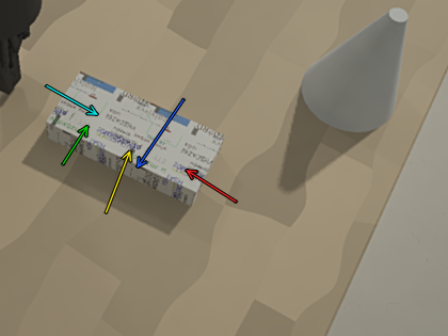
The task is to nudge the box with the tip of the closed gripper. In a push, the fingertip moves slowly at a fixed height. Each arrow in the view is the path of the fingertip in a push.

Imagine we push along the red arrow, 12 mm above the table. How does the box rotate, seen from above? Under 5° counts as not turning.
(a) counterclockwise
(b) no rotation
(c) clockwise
b
